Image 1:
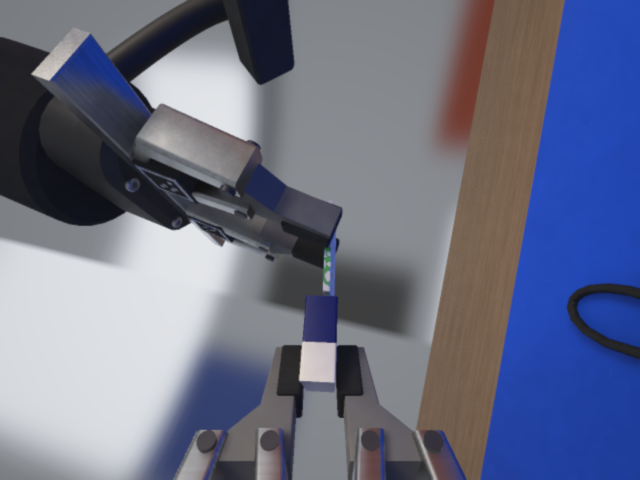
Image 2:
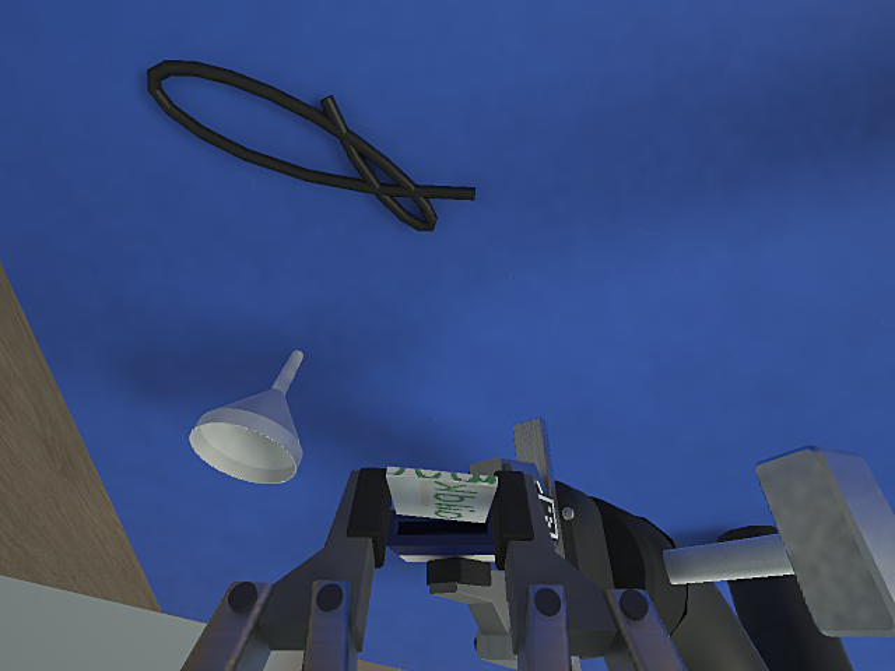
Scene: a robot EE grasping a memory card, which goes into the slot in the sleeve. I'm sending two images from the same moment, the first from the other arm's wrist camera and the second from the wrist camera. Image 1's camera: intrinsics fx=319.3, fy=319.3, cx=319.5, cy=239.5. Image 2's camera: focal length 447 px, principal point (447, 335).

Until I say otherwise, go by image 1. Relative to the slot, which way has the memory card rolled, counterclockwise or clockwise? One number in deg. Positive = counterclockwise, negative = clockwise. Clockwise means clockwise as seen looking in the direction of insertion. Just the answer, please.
-4
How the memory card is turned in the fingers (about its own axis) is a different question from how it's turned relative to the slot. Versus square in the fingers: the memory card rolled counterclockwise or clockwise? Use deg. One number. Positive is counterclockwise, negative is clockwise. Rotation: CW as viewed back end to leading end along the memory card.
-4
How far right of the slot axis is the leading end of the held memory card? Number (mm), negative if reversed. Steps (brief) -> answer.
Leading end at (328, 297), slot at (322, 311)
Gap along the axis ≈ 4.9 mm
Pushed straight in, it lands at (328, 311)
Its miss has a component of 5.4 px right
Scale that way ≈ 2.9 px/mm
Offset = 5.4 / 2.9 = 1.9 mm
=> +1.9
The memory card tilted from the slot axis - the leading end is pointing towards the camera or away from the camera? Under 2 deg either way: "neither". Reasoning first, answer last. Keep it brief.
Leading end at (328, 297)
20 mm back along its center line: (330, 243)
If it were straight, that would be at (330, 247)
The difference has a component of 4.7 px towards the camera
At about 1.28 px/mm, that's 4.7 / 1.28 = 3.7 mm
Its back end leans asin(3.7 / 20) = 11° that way, so its leading end points away from the camera
=> away
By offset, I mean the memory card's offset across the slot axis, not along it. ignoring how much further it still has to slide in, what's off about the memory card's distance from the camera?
it's too close
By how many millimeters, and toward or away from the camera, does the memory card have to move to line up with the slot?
0.8 mm away from the camera.
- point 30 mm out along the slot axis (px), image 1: (326, 236)
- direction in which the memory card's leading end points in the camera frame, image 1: [-0.05, 0.94, -0.33]
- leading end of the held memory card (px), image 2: (440, 514)
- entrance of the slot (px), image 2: (441, 526)
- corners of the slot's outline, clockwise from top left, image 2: (397, 521), (486, 519), (486, 532), (396, 533)
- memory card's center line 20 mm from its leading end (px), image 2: (441, 492)
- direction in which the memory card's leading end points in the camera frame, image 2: [-0.02, 0.59, 0.81]
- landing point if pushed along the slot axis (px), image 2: (443, 519)
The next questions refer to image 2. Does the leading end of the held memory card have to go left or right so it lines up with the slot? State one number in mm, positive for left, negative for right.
+0.8
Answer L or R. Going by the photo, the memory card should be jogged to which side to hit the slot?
L
